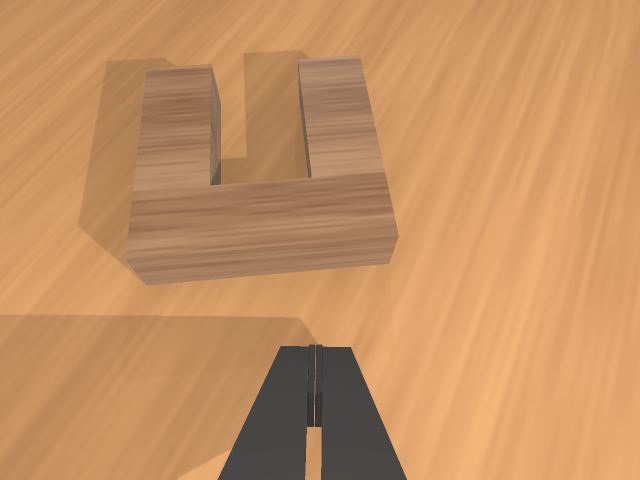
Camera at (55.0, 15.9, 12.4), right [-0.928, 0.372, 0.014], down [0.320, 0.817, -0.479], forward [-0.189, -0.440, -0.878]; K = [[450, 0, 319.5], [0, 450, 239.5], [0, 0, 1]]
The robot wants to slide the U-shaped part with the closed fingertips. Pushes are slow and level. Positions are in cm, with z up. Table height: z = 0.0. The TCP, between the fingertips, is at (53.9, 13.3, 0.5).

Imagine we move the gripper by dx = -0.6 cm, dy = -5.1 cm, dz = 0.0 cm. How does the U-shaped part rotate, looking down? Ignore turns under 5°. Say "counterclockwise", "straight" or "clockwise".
straight

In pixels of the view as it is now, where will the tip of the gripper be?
(272, 202)

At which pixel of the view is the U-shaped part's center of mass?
(262, 171)

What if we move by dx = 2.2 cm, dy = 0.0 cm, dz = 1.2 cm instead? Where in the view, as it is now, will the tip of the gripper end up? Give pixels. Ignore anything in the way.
(228, 383)
